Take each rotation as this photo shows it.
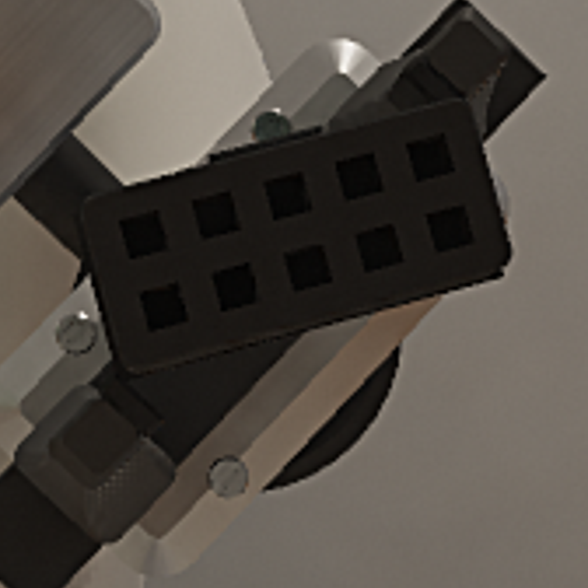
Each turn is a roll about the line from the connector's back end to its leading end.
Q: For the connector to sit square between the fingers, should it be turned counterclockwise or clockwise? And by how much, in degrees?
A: Counterclockwise, 31°
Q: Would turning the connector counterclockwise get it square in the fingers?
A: Yes
